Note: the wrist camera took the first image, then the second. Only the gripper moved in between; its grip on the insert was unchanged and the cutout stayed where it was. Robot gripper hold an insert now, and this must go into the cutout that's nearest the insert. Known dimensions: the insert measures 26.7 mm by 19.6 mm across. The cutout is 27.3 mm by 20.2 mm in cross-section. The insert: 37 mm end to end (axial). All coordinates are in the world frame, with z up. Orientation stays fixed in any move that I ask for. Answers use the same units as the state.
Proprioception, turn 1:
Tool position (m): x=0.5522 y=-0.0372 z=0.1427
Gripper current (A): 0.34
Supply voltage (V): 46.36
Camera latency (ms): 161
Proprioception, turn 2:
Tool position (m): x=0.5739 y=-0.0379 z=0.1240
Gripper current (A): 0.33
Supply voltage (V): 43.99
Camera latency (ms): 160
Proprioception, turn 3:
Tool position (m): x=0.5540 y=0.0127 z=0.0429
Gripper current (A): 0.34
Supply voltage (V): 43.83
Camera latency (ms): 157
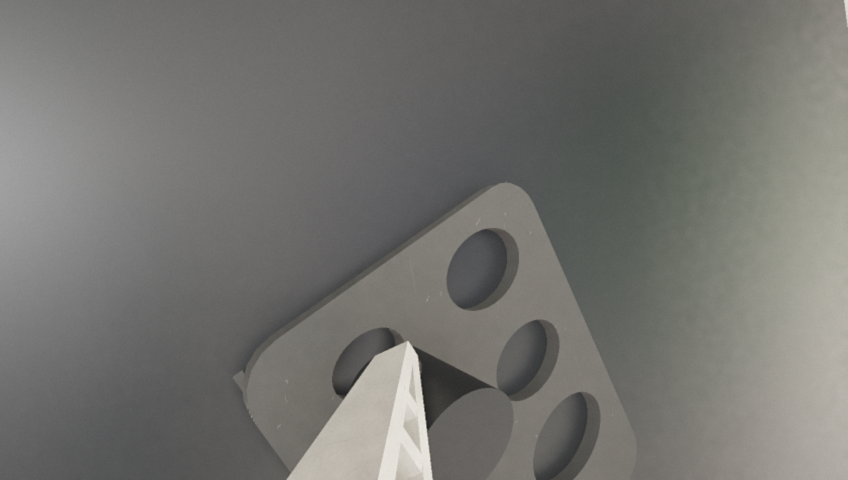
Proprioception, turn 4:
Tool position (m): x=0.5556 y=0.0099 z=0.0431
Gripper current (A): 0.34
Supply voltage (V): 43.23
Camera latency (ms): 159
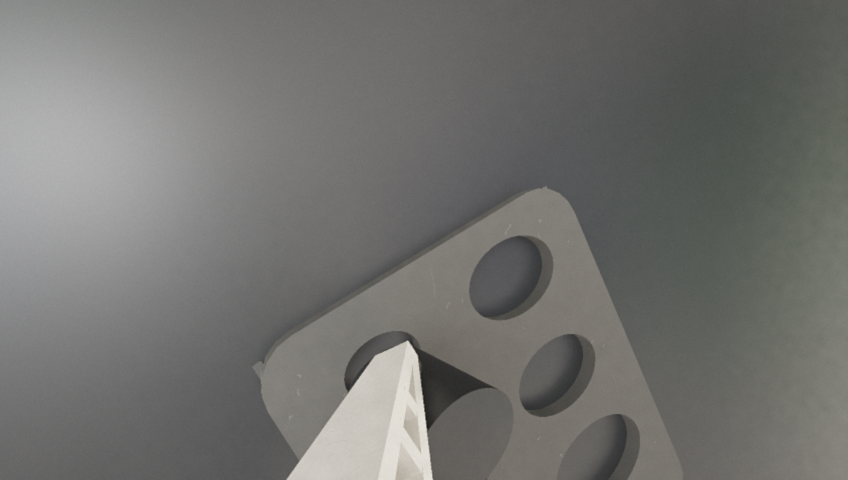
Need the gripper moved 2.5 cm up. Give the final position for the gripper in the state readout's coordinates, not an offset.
x=0.5556 y=0.0099 z=0.0681
